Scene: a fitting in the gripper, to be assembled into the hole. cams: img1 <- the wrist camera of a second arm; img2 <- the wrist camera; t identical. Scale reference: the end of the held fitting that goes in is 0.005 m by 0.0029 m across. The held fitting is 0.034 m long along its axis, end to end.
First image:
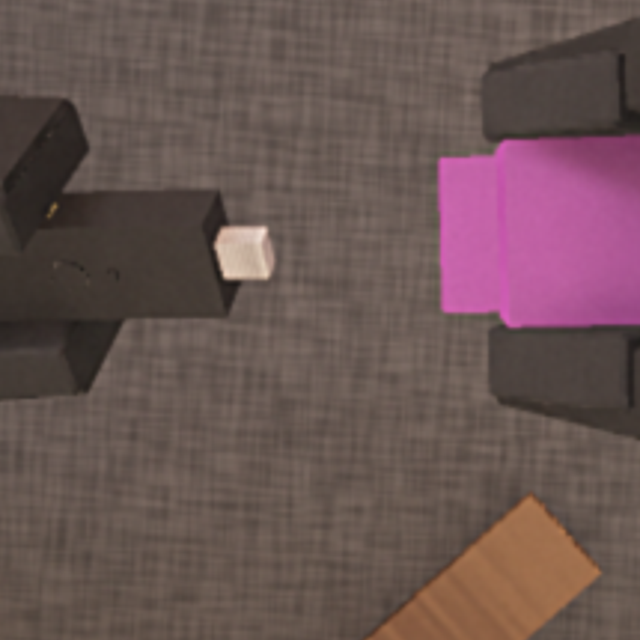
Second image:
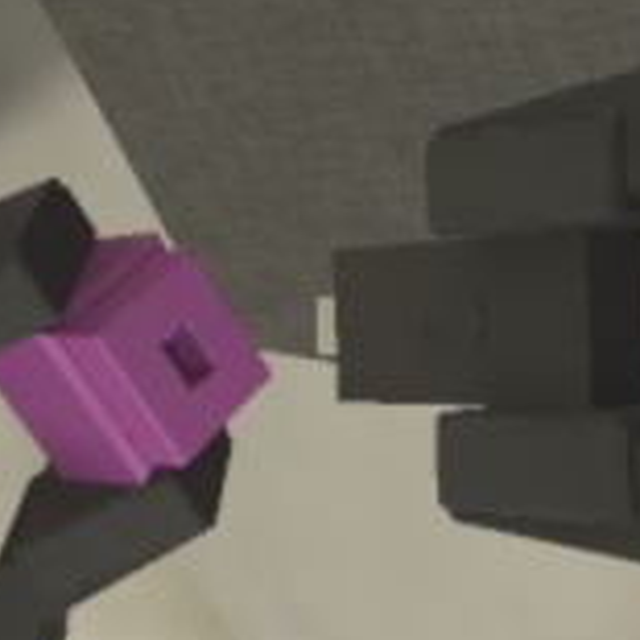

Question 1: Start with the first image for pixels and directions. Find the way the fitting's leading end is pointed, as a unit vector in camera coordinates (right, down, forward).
[1.00, -0.02, -0.08]
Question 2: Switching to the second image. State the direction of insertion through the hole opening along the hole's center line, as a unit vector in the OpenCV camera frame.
[-0.69, 0.05, 0.72]
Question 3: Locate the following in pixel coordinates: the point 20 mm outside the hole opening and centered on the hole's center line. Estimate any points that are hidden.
[314, 353]
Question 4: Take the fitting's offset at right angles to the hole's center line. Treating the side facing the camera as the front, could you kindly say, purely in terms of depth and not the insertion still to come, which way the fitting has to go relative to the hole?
Toward the front
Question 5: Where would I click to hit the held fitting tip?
[330, 325]
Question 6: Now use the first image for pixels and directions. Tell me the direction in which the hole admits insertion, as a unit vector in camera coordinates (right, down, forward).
[1.00, -0.03, -0.08]
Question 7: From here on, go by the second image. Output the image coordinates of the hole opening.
[188, 356]
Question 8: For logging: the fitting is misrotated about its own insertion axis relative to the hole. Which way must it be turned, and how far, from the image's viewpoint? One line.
counterclockwise 36 degrees
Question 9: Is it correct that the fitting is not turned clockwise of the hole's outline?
No
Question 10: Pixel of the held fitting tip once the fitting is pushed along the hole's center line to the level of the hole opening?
[195, 331]
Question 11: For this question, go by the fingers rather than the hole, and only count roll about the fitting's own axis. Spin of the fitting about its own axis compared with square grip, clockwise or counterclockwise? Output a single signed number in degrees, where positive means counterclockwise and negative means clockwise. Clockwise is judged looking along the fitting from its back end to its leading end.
0
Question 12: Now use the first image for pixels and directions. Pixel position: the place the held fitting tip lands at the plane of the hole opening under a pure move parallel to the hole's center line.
[453, 247]
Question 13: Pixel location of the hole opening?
[450, 235]
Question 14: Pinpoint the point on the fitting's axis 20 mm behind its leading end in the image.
[96, 255]
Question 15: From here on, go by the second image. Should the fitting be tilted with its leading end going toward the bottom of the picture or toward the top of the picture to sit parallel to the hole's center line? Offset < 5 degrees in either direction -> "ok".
ok
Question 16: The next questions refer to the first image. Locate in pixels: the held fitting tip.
[267, 252]
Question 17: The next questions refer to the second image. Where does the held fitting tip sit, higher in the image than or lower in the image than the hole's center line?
Higher
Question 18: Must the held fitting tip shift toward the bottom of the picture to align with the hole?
Yes
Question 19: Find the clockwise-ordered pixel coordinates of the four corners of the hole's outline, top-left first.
[160, 345], [185, 322], [216, 367], [191, 390]
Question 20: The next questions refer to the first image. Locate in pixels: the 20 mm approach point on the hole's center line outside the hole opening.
[272, 240]
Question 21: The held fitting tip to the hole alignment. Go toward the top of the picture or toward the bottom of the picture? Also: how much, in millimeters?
1.4 mm up
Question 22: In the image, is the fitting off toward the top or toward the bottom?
Bottom
